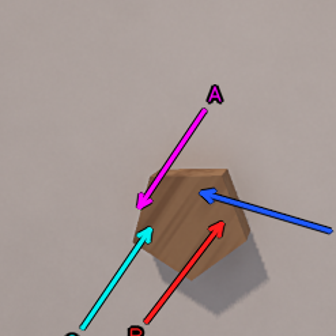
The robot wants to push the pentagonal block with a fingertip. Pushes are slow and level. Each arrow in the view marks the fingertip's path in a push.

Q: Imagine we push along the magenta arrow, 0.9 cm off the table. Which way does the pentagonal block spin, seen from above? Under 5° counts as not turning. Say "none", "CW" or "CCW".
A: CCW
